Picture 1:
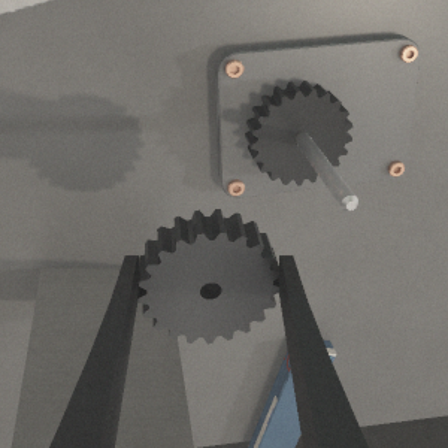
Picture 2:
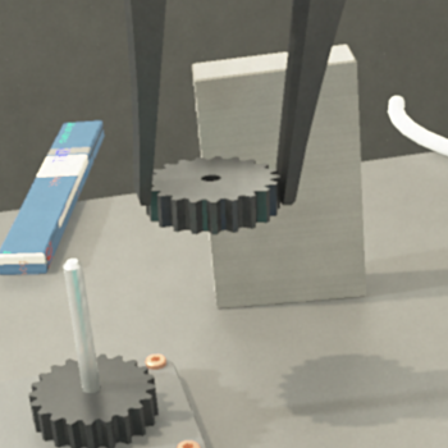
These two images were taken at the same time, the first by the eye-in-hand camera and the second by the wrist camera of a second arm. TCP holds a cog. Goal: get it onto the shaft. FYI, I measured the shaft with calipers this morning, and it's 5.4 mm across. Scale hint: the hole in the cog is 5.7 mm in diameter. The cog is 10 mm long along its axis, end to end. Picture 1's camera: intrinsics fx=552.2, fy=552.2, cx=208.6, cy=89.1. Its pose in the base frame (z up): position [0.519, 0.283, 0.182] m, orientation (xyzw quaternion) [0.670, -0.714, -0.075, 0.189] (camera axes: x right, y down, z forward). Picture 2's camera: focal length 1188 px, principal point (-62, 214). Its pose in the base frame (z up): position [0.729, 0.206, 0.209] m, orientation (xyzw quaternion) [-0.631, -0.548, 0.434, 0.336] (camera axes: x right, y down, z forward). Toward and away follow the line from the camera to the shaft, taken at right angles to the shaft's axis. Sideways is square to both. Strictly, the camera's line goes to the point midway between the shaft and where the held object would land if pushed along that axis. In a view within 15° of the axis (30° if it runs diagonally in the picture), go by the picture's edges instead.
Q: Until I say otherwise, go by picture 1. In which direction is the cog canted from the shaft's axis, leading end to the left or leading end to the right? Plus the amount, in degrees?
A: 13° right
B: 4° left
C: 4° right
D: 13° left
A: C
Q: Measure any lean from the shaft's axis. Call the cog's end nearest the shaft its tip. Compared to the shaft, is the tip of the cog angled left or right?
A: Right.
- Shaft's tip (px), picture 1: (351, 205)
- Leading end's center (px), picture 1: (206, 265)
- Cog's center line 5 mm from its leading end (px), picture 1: (208, 278)
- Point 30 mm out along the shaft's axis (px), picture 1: (403, 277)
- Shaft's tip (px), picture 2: (72, 261)
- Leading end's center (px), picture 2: (212, 209)
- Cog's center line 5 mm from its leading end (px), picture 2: (211, 193)
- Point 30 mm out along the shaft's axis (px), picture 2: (57, 163)
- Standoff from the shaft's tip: 3.3 mm
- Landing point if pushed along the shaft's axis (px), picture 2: (213, 219)
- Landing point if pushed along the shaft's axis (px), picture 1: (204, 257)
